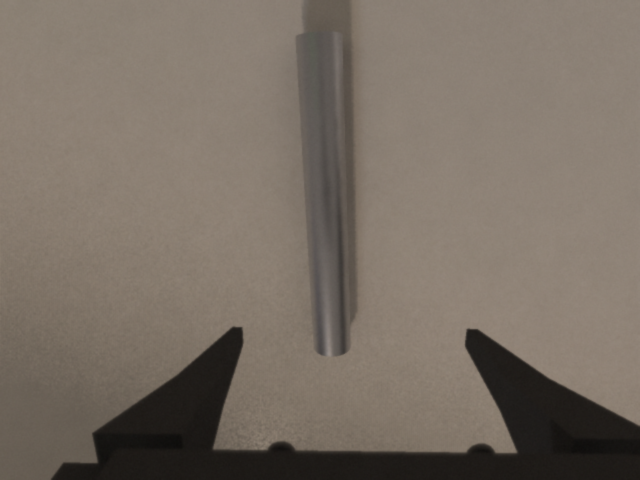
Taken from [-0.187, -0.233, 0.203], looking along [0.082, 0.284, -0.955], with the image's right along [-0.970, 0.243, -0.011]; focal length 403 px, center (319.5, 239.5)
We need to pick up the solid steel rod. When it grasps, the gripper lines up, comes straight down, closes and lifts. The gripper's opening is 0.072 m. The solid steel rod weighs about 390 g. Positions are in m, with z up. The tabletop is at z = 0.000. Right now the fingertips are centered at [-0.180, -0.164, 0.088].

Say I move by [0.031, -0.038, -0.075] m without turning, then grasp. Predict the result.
A finger hits the solid steel rod on the way in.

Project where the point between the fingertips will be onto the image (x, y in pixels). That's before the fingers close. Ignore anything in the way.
[263, 200]

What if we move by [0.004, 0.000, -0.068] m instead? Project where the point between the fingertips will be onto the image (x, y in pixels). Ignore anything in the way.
[335, 264]

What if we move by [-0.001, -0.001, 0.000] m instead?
[356, 333]

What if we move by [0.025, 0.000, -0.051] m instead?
[291, 287]

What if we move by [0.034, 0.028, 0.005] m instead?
[274, 437]

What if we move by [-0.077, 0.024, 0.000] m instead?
[601, 348]

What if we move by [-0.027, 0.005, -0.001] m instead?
[438, 328]

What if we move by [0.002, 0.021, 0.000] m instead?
[362, 391]

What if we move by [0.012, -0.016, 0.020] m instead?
[301, 335]
